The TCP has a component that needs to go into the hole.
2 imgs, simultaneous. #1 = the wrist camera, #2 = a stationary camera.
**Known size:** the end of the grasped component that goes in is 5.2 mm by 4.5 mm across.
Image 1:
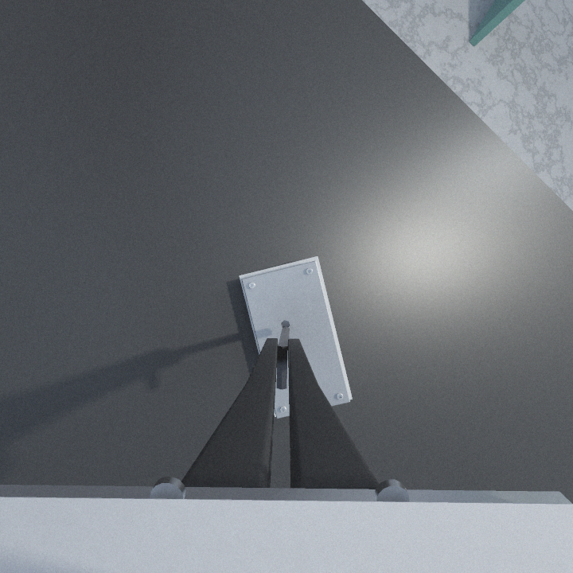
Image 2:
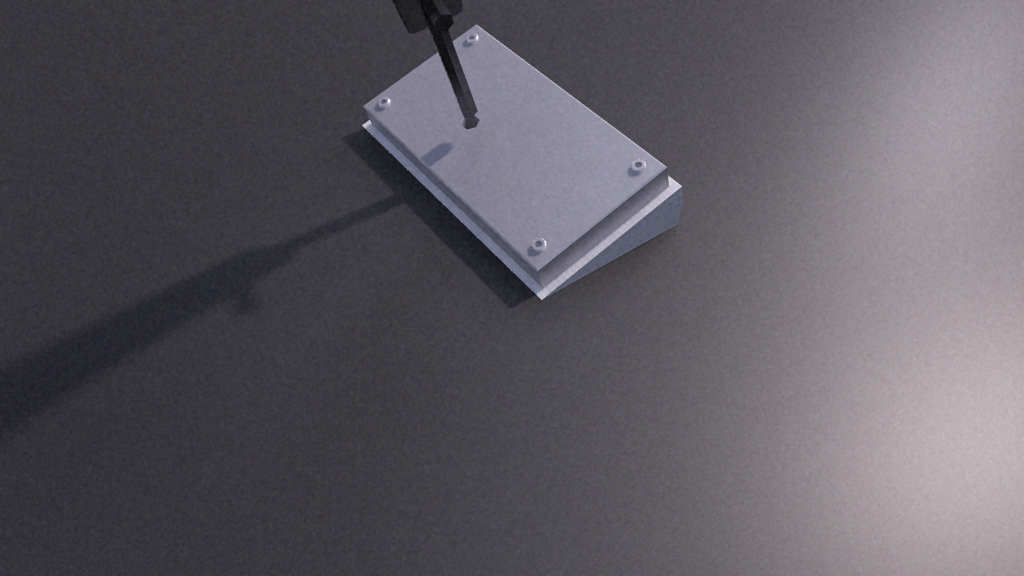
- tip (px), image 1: (285, 330)
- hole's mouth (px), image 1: (285, 324)
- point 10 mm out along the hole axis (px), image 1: (284, 327)
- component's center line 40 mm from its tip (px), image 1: (283, 347)
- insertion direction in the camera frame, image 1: [0.03, -0.05, 1.00]
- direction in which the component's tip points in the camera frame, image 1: [0.03, -0.05, 1.00]
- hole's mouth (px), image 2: (470, 122)
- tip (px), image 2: (469, 112)
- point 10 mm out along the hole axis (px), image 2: (461, 99)
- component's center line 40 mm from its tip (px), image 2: (430, 7)
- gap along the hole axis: 6.2 mm
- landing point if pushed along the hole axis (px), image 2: (475, 126)
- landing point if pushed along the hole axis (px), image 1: (286, 328)

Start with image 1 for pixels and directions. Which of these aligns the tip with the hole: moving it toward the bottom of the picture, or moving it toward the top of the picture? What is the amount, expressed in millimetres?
up, 2.4 mm

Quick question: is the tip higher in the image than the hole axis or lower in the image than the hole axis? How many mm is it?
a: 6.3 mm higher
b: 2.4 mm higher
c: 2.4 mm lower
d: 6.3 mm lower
c

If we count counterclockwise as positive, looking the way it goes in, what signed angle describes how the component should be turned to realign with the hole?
15°

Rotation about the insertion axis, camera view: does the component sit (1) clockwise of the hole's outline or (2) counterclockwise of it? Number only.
1

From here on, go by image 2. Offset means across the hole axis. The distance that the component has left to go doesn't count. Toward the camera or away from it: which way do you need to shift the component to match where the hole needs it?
Away

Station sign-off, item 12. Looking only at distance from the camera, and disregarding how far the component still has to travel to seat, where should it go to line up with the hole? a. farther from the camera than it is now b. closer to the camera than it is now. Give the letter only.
a
